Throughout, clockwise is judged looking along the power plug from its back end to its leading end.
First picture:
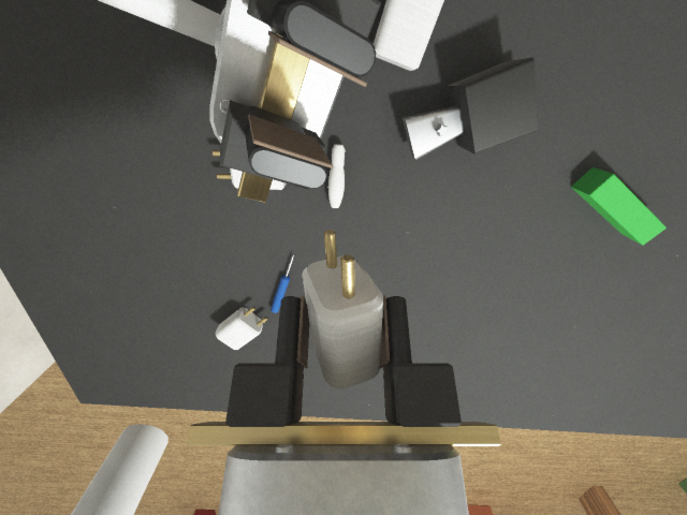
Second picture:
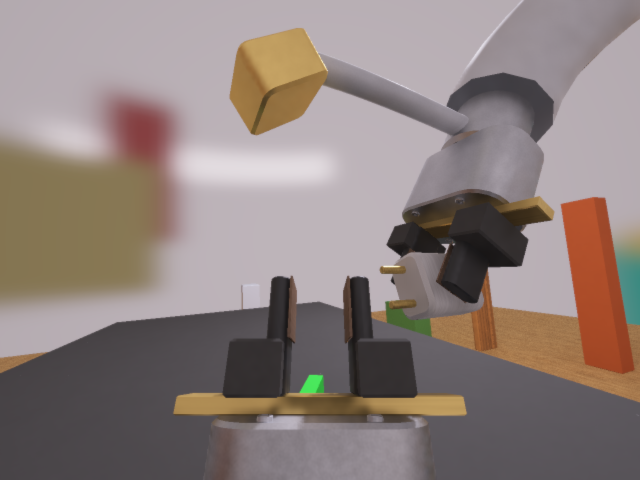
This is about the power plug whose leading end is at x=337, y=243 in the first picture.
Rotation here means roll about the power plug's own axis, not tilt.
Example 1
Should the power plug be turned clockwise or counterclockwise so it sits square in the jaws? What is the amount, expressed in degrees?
Counterclockwise, 20 degrees

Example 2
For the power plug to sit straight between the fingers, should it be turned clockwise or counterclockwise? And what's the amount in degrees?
Counterclockwise, 20 degrees
